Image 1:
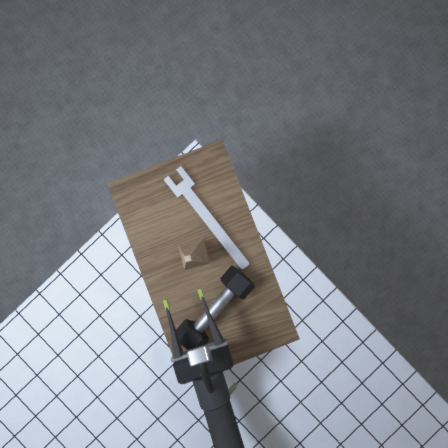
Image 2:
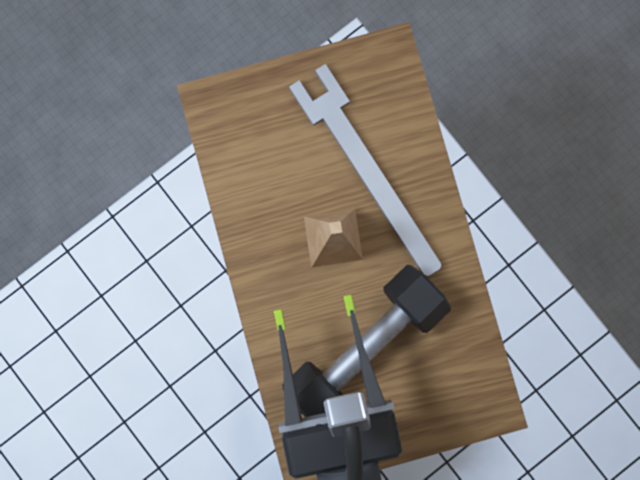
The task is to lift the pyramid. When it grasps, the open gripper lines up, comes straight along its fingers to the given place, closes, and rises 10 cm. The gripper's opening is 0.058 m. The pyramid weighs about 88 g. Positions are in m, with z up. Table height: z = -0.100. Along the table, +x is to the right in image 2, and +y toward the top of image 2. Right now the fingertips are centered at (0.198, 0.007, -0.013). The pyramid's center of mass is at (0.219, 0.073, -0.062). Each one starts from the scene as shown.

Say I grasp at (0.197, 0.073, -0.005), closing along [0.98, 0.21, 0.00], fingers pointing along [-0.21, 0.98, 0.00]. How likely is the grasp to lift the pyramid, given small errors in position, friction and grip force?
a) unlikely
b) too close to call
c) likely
a

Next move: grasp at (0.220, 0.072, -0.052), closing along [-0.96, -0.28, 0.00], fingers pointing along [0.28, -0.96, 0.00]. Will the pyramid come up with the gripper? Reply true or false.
true

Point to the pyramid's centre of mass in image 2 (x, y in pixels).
(333, 235)

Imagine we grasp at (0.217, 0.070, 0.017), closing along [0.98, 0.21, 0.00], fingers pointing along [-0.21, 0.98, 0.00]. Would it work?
Yes.

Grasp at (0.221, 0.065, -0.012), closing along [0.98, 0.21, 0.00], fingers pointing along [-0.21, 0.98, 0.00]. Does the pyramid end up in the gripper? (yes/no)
yes

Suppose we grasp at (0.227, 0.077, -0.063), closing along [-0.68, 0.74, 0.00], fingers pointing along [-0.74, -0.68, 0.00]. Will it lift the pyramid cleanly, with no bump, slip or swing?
No.

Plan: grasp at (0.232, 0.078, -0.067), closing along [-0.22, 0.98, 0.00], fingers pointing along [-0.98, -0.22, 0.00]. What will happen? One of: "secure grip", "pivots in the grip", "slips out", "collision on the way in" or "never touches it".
secure grip

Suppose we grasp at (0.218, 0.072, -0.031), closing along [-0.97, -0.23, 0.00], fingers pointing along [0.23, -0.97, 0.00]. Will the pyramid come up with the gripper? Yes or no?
Yes

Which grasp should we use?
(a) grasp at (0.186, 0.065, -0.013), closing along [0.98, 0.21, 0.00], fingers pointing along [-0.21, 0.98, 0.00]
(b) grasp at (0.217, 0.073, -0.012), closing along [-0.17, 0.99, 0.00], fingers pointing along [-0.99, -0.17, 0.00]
(b)
